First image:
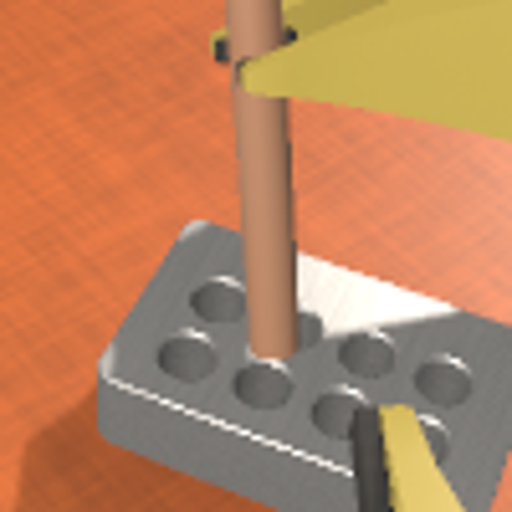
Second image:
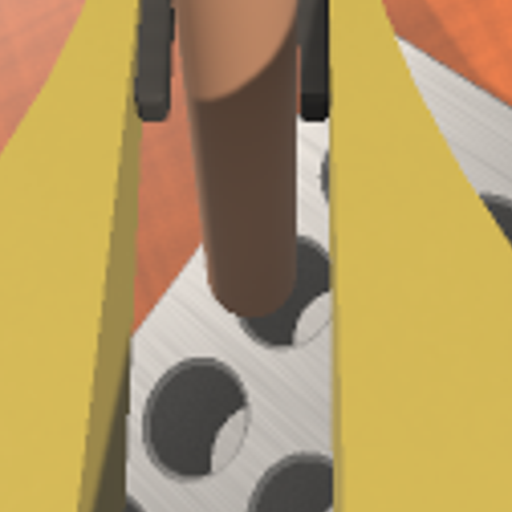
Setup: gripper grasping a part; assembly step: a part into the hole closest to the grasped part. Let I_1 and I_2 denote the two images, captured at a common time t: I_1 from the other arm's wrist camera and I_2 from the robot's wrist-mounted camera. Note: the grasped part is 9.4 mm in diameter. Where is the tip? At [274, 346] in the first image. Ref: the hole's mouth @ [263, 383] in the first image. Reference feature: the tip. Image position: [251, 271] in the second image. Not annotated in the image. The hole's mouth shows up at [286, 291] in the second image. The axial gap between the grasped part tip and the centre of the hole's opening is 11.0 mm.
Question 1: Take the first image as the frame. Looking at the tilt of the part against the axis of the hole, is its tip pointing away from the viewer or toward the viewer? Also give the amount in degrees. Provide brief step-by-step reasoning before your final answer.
If it were straight, the part would be seen about 40° from end-on
It's seen about 57° from end-on
Its rear end leans 57 - 40 = 17° away from the viewer, so its tip points toward the viewer
So: 17° toward

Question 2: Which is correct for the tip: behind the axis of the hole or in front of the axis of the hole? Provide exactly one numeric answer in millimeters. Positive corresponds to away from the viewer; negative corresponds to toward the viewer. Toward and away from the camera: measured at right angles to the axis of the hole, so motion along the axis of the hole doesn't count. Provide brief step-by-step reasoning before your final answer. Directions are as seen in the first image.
The first image: tip at [274, 346], hole at [263, 383]
The second image: tip at [251, 271], hole at [286, 291]
Let g be the gap along the axis, d the offset away from the first image's camera, and s the offset to the right in the first image
s ≈ 1.1 mm
In the first image it looks 7.1 mm out along the axis: 0.61 g + 0.79 d = 7.1
In the second image it looks 4.0 mm out along the axis: 0.43 g - 0.86 d - 0.27 s = 4.0
Solving: g = 11.0 mm, d = 0.5 mm
So: 0.5

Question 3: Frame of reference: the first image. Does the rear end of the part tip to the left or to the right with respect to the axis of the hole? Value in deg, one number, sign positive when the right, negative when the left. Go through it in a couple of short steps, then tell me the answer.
Tip at [274, 346]
50 mm back along its center line: [260, 97]
If it were straight, that would be at [304, 146]
The difference has a component of 51.7 px to the left
At about 6.11 px/mm, that's 51.7 / 6.11 = 8.5 mm
Its rear end leans asin(8.5 / 50) = 10° that way, so its tip points to the right
So: -10
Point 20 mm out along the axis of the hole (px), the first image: [273, 316]
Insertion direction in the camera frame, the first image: [0.00, 0.71, 0.70]
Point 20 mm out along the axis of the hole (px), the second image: [221, 232]
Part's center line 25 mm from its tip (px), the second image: [246, 174]
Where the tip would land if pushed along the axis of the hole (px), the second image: [286, 302]
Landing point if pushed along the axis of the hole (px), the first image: [269, 382]

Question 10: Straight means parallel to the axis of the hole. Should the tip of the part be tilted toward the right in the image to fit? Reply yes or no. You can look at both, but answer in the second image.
yes

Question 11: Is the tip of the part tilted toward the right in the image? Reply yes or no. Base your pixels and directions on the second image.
no
